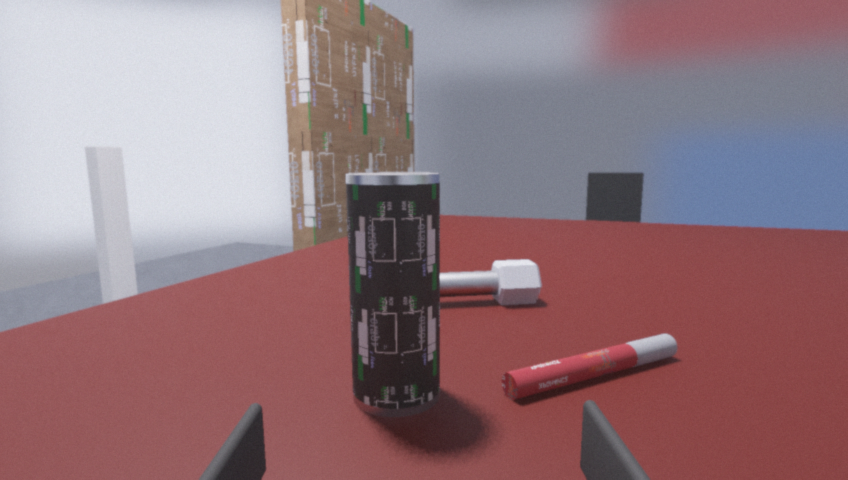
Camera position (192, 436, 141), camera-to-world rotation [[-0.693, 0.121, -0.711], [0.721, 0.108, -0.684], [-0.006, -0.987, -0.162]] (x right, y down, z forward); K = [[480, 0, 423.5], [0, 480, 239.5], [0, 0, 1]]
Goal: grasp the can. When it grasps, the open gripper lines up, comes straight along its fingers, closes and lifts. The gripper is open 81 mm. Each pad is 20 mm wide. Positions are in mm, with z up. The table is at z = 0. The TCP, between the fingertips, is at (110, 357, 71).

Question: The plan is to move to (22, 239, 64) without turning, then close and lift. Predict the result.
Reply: It slips out as the fingers close.

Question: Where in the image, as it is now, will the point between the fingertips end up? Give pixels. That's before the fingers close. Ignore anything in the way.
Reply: (381, 300)

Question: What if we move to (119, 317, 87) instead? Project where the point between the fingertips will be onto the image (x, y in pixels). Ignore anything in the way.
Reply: (304, 347)
